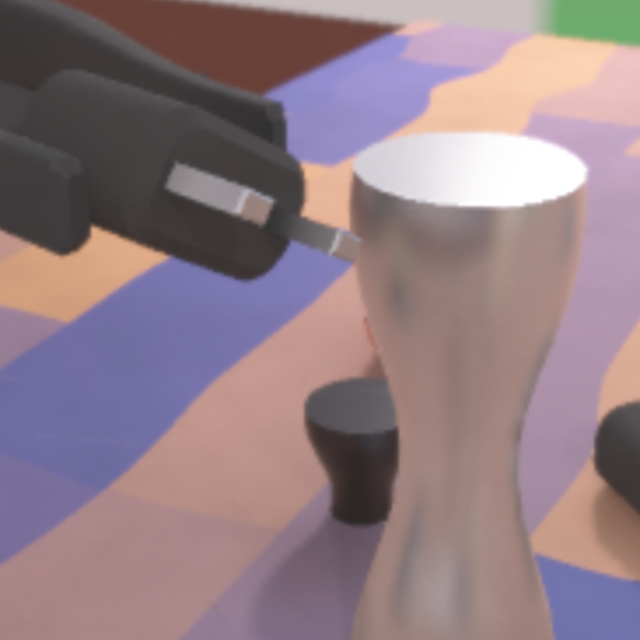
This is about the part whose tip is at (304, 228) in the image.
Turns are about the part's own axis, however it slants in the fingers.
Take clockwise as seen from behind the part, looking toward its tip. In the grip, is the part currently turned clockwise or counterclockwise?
counterclockwise
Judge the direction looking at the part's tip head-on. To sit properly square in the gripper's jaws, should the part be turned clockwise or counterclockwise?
counterclockwise
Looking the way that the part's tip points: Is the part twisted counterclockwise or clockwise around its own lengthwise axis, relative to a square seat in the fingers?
counterclockwise
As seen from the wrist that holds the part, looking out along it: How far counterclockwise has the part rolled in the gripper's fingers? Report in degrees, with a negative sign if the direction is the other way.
32
